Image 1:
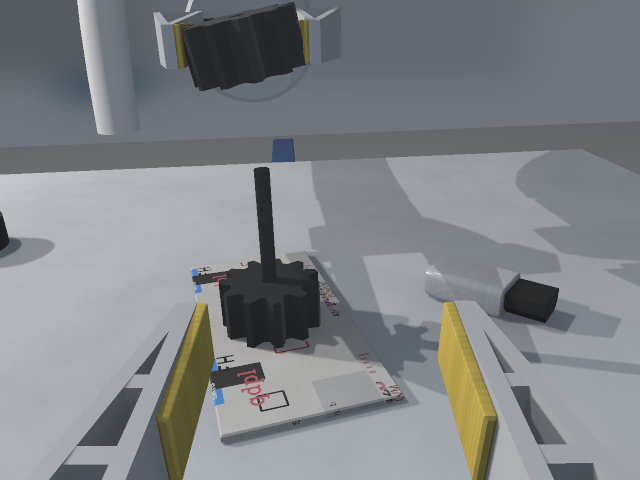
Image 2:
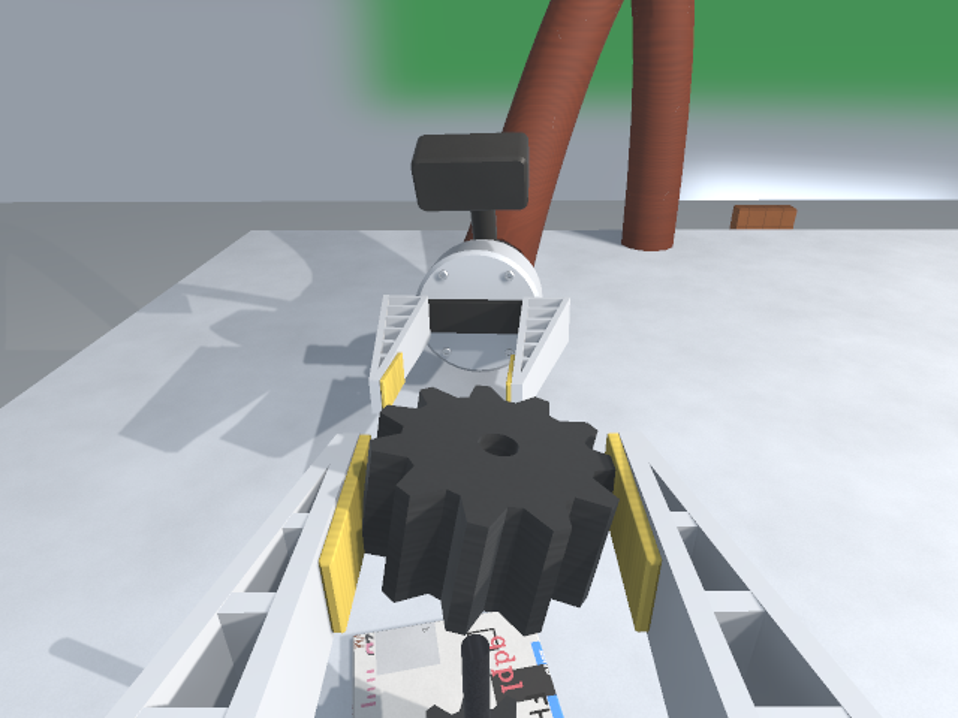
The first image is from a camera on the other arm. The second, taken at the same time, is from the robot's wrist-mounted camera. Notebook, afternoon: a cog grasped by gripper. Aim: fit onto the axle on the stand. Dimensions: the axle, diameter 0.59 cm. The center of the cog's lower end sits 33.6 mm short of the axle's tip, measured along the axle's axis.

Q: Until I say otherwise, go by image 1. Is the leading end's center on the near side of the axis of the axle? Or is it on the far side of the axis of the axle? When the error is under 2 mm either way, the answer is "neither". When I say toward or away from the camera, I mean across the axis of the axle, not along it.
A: Far side
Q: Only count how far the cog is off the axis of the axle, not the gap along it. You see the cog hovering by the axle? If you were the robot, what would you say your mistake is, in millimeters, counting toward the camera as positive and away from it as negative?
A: -4.0 mm
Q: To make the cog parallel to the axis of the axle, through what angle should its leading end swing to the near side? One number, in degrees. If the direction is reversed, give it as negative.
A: 3
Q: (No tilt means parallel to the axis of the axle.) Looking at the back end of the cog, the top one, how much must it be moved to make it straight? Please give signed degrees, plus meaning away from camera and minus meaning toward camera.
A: +3°
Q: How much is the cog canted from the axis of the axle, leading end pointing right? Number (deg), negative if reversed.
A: 10
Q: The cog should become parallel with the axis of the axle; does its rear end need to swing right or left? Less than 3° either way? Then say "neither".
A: Right
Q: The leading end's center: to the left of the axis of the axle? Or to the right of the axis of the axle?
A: Left
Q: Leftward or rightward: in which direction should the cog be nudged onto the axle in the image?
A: Rightward
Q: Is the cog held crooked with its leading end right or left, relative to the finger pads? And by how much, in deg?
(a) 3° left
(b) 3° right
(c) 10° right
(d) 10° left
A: c
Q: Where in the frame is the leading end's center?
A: [251, 74]
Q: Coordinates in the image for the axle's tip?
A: [261, 169]
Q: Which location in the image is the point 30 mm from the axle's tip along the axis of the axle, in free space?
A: [255, 85]
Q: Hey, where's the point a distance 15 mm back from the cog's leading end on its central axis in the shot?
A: [240, 29]
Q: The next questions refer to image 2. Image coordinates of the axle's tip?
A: [475, 646]
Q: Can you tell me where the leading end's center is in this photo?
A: [478, 539]
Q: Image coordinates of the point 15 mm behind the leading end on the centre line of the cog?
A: [493, 468]
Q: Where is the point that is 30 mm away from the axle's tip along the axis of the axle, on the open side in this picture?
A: [472, 538]
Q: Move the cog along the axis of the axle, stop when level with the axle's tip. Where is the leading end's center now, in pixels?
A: [480, 663]
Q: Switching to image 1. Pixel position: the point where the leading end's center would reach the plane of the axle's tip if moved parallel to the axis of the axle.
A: [258, 166]
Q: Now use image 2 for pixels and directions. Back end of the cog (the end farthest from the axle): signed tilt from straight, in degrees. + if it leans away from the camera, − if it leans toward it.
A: 3°
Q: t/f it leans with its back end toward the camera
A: false
